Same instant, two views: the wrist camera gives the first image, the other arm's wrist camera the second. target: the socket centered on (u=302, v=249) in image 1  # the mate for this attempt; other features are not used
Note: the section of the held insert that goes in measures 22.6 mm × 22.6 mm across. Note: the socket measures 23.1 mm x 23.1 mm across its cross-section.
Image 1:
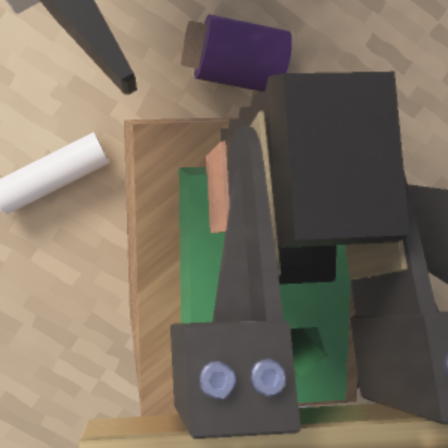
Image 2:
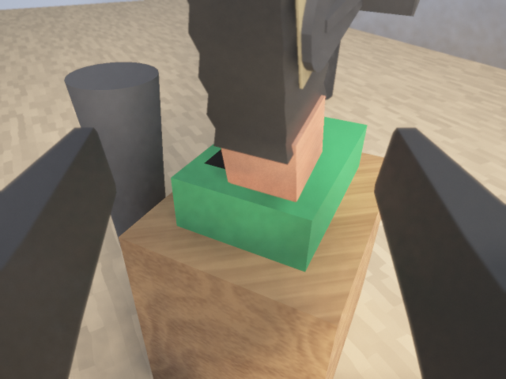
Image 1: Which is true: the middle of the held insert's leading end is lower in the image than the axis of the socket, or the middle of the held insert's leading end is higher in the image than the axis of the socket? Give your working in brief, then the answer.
Leading end at (245, 193), socket at (302, 249)
Gap along the axis ≈ 12.6 mm
Pushed straight in, it lands at (234, 187)
Its miss has a component of 64.0 px up in the image
Scale that way ≈ 3.01 px/mm
Offset = 64.0 / 3.01 = 21.3 mm
Answer: higher
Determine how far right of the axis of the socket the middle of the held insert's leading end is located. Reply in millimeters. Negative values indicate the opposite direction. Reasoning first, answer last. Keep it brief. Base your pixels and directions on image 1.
Leading end at (245, 193), socket at (302, 249)
Gap along the axis ≈ 12.6 mm
Pushed straight in, it lands at (234, 187)
Its miss has a component of 70.3 px left
Scale that way ≈ 3.0 px/mm
Offset = 70.3 / 3.0 = 23.4 mm
Answer: -23.4
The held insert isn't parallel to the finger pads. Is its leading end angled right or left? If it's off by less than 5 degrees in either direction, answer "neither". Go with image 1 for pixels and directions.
neither
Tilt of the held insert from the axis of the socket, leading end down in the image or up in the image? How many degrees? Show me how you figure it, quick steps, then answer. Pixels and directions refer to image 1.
Leading end at (245, 193)
50 mm back along its center line: (309, 167)
If it were straight, that would be at (311, 231)
The difference has a component of 62.5 px up in the image
At about 4.94 px/mm, that's 62.5 / 4.94 = 12.7 mm
Its back end leans asin(12.7 / 50) = 15° that way, so its leading end points down in the image
Answer: down, 15 degrees
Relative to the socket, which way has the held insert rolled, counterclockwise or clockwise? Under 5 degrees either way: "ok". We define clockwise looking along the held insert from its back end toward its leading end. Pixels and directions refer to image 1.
ok
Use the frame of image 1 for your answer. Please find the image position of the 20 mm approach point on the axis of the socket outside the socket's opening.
(328, 267)
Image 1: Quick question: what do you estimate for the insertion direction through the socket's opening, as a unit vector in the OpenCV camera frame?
[-0.08, -0.16, 0.98]
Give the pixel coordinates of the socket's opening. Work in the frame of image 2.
(243, 157)
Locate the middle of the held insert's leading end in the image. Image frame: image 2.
(276, 168)
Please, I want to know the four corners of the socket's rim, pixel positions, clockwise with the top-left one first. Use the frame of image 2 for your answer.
(203, 163), (232, 139), (281, 151), (256, 178)
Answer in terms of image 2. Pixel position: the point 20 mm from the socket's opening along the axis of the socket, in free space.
(243, 110)
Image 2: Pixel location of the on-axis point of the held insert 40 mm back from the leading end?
(268, 50)
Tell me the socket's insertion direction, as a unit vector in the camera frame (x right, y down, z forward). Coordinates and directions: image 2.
[-0.01, 0.83, 0.56]
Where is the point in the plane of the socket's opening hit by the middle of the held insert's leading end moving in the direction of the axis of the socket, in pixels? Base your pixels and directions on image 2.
(274, 200)
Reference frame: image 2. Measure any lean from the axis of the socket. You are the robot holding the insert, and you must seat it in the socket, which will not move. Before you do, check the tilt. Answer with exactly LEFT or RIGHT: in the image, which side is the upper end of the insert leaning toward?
LEFT
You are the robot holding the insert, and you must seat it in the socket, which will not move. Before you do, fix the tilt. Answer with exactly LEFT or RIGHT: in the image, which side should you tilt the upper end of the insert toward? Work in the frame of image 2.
RIGHT
